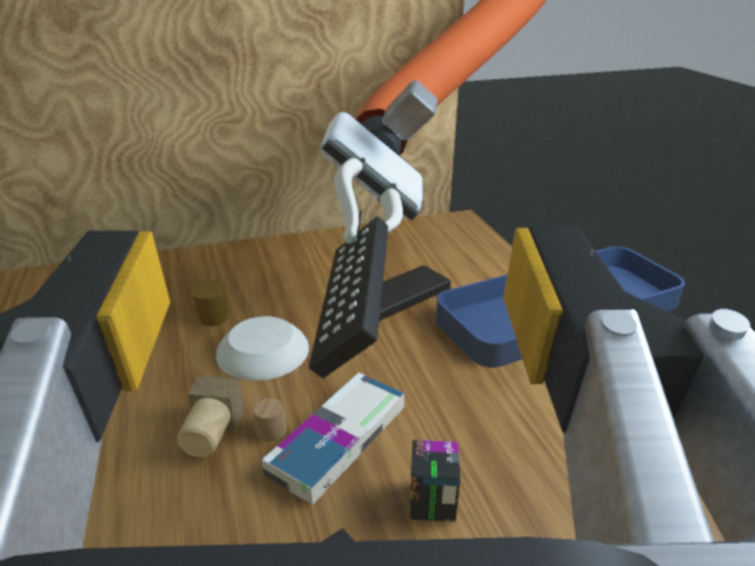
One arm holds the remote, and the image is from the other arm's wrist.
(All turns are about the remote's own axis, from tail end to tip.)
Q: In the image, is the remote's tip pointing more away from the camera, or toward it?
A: Toward
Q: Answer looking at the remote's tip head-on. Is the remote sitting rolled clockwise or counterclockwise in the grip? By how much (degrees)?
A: 5.6° clockwise
